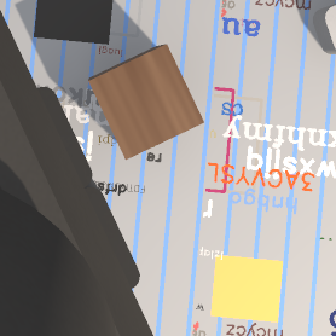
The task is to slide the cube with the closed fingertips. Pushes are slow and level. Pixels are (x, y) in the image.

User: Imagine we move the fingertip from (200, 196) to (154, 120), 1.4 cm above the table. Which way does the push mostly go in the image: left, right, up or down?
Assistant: up

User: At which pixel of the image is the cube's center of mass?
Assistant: (142, 98)

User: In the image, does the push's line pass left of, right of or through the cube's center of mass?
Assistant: Through it

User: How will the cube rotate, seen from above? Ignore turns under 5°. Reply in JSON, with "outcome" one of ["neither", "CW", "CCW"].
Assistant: {"outcome": "neither"}
